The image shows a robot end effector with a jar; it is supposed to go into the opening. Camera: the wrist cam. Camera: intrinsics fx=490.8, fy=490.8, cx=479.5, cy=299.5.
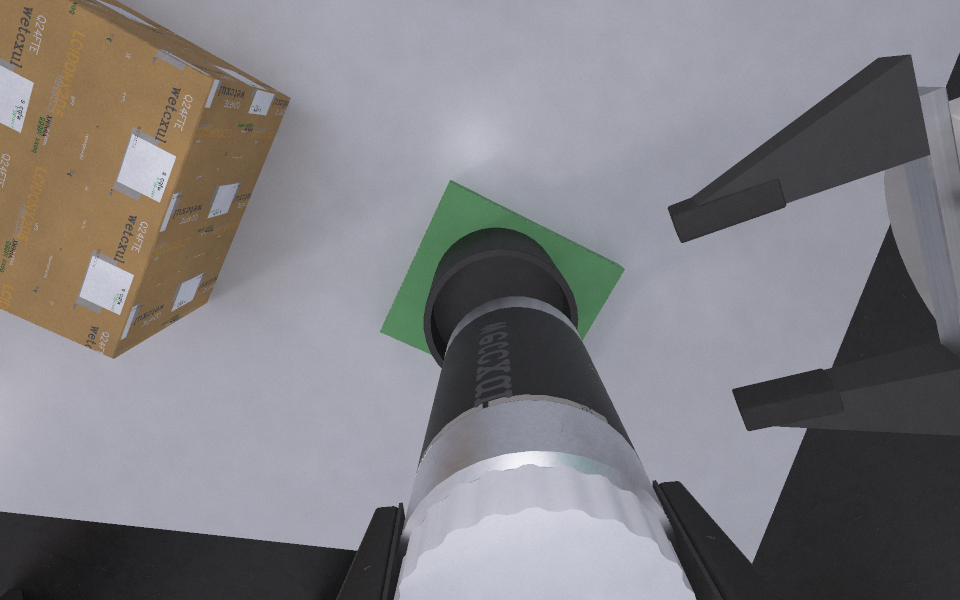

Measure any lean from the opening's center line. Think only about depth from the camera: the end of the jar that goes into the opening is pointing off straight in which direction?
Away from the camera
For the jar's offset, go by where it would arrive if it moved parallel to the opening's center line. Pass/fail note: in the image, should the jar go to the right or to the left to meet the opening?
To the left
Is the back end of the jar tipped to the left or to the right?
left
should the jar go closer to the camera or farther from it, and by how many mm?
closer to the camera, 6.8 mm
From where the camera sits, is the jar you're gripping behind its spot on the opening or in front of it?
Behind
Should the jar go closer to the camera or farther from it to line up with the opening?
Closer
